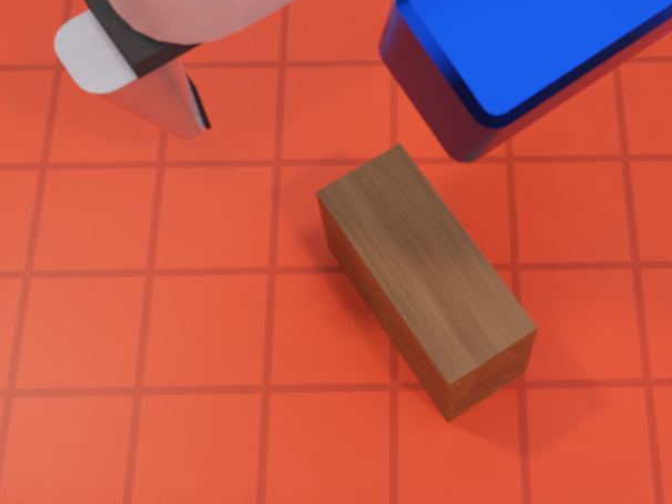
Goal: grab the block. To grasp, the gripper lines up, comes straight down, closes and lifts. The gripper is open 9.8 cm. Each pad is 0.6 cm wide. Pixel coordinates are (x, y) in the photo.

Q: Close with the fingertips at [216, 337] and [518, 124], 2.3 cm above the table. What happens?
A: It's held firmly, and lifts cleanly.
